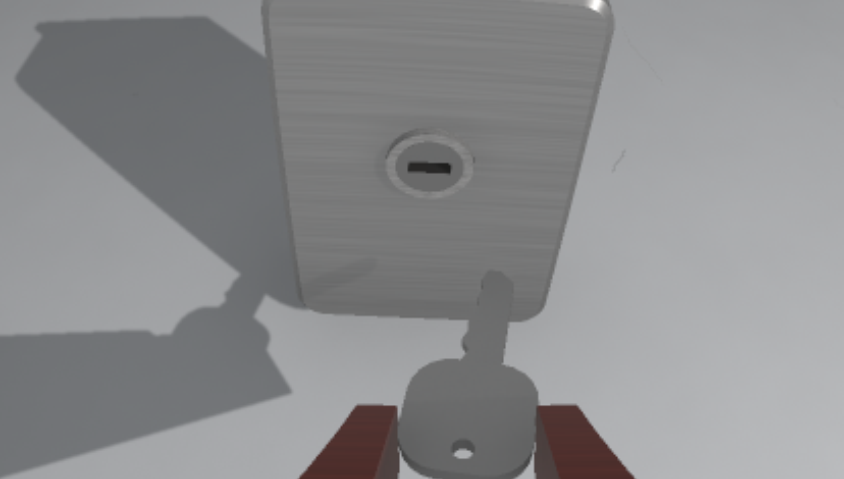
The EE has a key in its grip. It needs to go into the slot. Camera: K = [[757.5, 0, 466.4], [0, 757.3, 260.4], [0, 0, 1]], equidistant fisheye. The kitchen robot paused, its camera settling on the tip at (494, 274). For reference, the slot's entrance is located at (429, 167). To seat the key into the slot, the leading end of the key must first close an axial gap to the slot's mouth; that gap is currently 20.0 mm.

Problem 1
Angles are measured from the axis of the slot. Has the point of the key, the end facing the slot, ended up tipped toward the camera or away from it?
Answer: Away from it
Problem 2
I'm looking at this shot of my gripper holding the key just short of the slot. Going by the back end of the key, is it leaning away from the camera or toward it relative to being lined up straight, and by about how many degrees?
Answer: Toward the camera, 5°
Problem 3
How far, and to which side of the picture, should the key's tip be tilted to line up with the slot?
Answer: 9° to the left
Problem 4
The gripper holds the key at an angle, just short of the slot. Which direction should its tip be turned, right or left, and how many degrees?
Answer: Left, 9 degrees
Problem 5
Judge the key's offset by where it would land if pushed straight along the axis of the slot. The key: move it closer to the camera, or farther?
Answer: Closer
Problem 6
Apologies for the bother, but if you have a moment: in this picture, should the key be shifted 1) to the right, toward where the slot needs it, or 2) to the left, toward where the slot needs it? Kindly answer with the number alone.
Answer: 2
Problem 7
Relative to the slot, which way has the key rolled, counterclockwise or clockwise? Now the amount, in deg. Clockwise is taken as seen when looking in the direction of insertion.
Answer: 5° counterclockwise
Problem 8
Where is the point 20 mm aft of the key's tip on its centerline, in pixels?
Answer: (481, 349)
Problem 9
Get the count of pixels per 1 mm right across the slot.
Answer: 4.7
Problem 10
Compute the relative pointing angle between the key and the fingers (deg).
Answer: 36
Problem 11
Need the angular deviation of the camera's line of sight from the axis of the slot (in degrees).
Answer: 43
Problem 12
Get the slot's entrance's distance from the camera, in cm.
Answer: 16.2 cm
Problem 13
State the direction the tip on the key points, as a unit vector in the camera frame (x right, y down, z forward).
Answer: [0.15, -0.70, 0.70]
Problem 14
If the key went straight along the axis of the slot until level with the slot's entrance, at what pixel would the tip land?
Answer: (491, 205)
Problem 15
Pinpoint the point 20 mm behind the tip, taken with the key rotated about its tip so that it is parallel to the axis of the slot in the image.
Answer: (497, 355)
